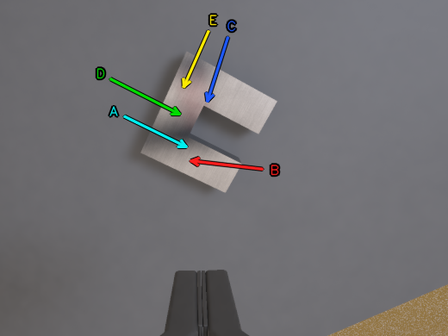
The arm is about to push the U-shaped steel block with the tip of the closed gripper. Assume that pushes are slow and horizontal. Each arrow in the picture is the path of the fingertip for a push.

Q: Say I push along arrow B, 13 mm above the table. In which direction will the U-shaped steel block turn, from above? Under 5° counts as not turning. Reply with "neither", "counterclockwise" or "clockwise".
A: clockwise

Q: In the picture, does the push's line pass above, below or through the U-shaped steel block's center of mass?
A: Below it

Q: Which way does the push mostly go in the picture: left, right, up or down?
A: left

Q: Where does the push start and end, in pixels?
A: From [262, 169] to [191, 160]
